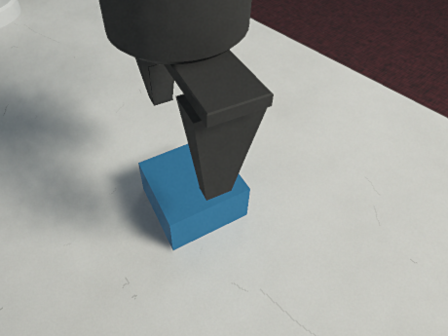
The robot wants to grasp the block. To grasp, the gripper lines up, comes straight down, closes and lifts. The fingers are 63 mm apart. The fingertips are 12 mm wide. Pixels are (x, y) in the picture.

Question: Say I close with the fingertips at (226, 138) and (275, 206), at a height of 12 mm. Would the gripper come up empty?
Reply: Yes
